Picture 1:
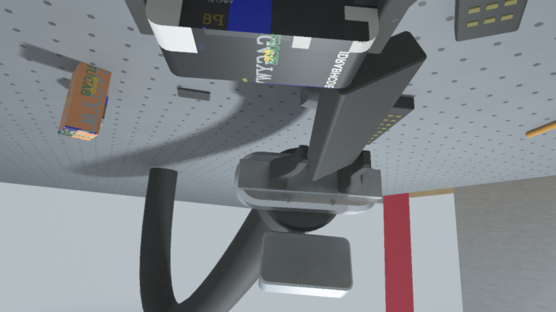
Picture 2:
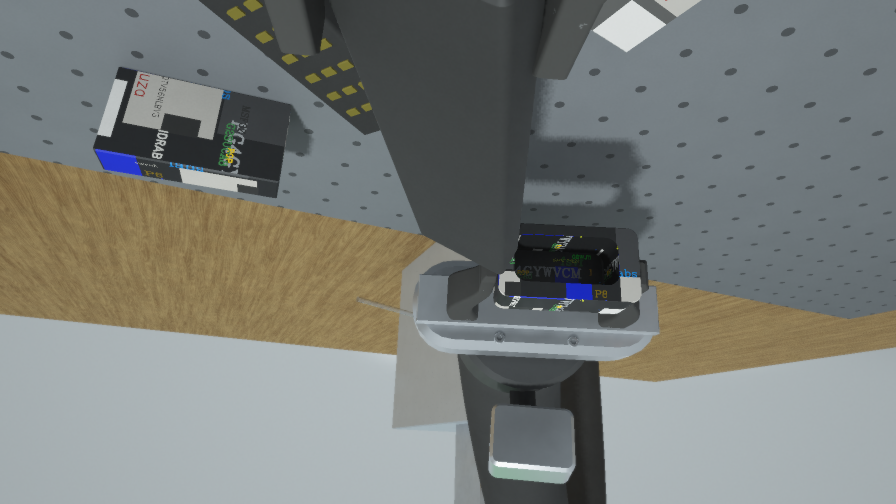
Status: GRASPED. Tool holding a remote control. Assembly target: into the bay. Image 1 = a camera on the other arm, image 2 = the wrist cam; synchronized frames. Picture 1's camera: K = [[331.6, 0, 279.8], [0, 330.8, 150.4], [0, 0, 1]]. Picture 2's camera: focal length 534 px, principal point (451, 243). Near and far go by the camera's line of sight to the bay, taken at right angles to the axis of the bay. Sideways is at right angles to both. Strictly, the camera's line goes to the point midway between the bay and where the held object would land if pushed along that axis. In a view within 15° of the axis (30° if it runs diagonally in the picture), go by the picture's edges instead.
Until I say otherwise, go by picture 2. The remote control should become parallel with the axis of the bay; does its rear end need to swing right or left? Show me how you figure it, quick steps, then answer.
Leading end at (468, 239)
50 mm back along its center line: (458, 171)
If it were straight, that would be at (477, 173)
The difference has a component of 18.4 px left
At about 4.07 px/mm, that's 18.4 / 4.07 = 4.5 mm
Its rear end leans asin(4.5 / 50) = 5° that way, so its leading end points right
Answer: right
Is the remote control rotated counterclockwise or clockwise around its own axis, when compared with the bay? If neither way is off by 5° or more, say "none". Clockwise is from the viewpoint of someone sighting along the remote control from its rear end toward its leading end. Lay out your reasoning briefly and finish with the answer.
Across its leading end, its midline runs from (429, 219) to (508, 260)
Matched to the bay, that would run from (423, 238) to (514, 240)
So it's rolled about 27° clockwise
Answer: clockwise
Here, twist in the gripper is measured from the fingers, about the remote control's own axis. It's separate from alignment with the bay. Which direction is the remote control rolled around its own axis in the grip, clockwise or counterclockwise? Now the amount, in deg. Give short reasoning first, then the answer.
Across its leading end, its midline runs from (429, 219) to (508, 260)
Square in the fingers, that would run from (423, 238) to (514, 240)
So it's rolled about 27° clockwise
Answer: clockwise, 27°
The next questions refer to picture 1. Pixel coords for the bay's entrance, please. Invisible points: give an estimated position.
(267, 38)
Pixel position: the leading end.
(376, 60)
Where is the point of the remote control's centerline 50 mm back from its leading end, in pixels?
(348, 123)
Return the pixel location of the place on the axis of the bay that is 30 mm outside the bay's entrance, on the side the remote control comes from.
(263, 90)
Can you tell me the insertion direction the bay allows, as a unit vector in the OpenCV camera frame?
[0.08, -0.31, -0.95]
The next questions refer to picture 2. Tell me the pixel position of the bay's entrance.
(566, 259)
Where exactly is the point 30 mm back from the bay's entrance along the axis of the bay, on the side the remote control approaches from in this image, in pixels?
(589, 229)
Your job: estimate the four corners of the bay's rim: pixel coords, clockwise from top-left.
(514, 233), (617, 238), (620, 285), (514, 280)
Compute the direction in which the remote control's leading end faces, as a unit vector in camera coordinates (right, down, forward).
[0.08, 0.32, 0.94]
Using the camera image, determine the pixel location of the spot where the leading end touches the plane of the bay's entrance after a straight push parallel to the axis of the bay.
(467, 248)
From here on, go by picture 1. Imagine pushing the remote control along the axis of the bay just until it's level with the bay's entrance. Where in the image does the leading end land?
(388, 41)
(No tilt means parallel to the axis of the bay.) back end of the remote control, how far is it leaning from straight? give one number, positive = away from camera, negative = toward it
+2°
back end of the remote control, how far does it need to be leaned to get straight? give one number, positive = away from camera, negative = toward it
-2°
